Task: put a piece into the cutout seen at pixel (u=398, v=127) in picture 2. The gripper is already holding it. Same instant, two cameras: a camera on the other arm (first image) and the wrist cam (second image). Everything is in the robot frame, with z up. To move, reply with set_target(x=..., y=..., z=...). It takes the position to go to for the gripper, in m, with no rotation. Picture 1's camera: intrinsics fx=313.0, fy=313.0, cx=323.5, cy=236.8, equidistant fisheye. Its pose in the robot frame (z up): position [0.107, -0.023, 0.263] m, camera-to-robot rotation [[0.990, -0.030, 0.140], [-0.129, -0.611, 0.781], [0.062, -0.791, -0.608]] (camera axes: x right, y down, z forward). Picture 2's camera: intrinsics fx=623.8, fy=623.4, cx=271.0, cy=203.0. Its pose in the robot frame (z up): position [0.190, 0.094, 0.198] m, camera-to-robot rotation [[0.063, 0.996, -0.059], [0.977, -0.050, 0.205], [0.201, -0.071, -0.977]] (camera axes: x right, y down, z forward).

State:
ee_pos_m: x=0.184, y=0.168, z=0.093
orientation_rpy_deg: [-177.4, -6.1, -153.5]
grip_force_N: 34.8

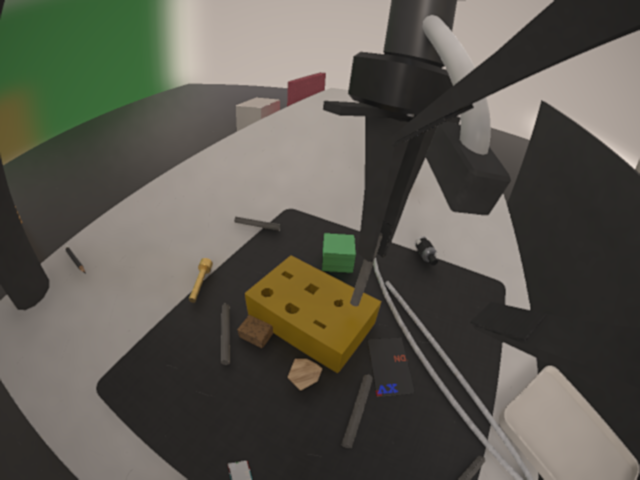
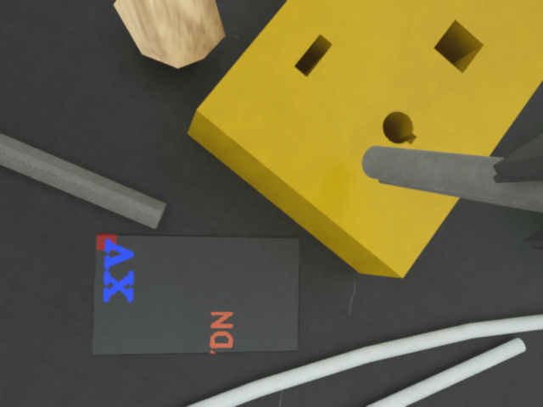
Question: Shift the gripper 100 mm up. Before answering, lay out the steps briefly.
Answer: Now at x=0.184, y=0.168, z=0.093
Move by x=0.000, y=0.000, z=0.100
x: 0.184 + 0.000 = 0.184
y: 0.168 + 0.000 = 0.168
z: 0.093 + 0.100 = 0.193
Answer: set_target(x=0.184, y=0.168, z=0.193)
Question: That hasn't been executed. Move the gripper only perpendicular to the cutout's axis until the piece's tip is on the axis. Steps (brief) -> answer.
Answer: Now at x=0.184, y=0.168, z=0.093
Move by x=-0.011, y=0.013, z=0.000
x: 0.184 - 0.011 = 0.173
y: 0.168 + 0.013 = 0.181
z: 0.093 + 0.000 = 0.093
Answer: set_target(x=0.173, y=0.181, z=0.093)
